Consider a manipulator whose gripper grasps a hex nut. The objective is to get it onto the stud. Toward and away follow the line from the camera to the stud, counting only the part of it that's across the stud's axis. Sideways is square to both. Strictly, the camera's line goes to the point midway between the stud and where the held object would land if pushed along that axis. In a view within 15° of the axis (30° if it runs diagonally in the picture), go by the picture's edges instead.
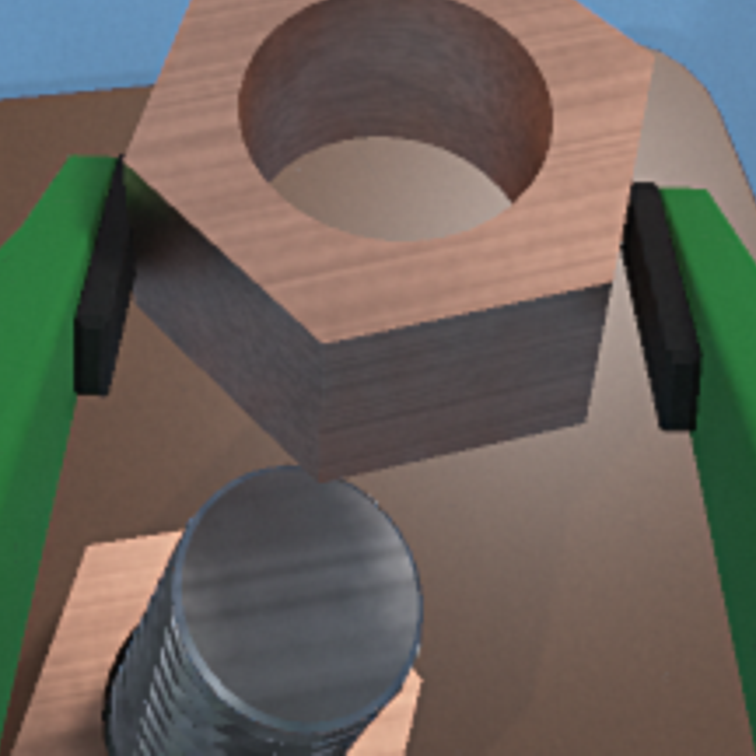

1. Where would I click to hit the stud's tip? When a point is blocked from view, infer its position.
(300, 591)
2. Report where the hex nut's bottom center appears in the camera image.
(385, 254)
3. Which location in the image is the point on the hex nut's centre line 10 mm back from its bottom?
(392, 148)
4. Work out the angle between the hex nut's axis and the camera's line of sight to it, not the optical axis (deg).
34
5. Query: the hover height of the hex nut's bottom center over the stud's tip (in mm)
17.6
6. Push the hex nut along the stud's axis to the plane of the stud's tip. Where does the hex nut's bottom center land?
(320, 379)
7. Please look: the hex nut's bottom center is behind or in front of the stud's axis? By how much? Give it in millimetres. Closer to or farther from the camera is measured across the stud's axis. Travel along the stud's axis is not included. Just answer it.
12.2 mm behind
